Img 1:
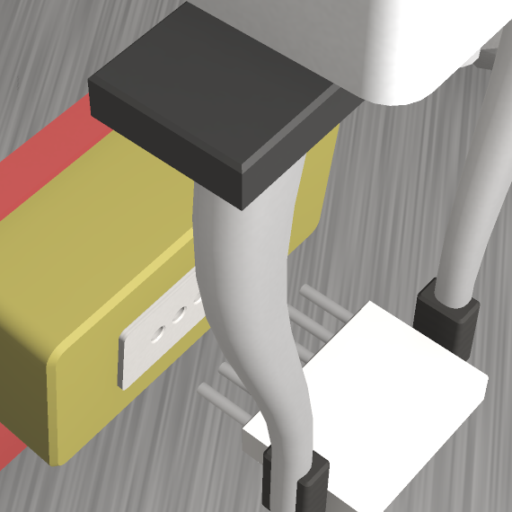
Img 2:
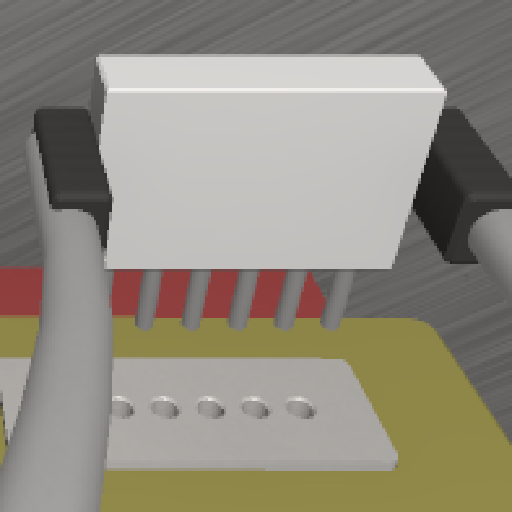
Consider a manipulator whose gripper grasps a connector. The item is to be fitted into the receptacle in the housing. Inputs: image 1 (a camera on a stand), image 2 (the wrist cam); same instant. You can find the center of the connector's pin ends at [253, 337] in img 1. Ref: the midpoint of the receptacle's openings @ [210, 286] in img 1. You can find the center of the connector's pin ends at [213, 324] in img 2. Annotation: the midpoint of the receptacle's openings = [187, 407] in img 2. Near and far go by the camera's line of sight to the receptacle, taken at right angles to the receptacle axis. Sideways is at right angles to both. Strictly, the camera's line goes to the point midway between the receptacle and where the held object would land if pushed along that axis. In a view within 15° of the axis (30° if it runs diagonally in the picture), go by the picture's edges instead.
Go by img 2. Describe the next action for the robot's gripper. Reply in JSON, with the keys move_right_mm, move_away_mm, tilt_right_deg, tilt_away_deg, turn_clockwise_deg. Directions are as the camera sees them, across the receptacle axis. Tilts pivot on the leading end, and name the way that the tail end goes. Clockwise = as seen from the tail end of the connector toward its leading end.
{"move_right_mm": -1.2, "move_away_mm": -2.0, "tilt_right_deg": -2, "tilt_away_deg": 6, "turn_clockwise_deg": 0}
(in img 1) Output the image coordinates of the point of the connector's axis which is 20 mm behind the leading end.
[355, 406]
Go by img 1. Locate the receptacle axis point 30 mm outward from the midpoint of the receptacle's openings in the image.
[358, 398]
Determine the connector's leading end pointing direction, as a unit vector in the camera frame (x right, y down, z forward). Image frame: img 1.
[-0.73, -0.48, 0.49]
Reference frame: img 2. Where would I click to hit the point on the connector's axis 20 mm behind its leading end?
[244, 180]
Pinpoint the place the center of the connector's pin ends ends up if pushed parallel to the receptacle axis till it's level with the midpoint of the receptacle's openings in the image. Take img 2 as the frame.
[200, 397]
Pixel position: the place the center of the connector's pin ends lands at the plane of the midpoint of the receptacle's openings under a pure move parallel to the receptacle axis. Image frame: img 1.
[202, 298]
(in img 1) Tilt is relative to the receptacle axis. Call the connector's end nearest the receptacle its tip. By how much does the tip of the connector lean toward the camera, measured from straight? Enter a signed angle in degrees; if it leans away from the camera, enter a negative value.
-5°
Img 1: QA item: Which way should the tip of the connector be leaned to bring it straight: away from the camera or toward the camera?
The tip should be leaned 5° toward the camera.
